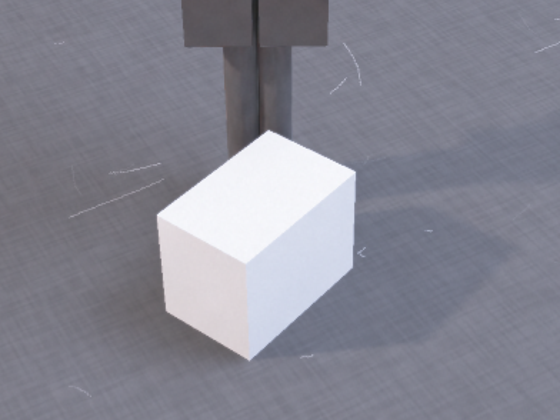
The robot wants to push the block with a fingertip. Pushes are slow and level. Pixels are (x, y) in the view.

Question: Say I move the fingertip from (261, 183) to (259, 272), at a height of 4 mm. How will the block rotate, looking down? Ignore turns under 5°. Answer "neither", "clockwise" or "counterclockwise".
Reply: clockwise
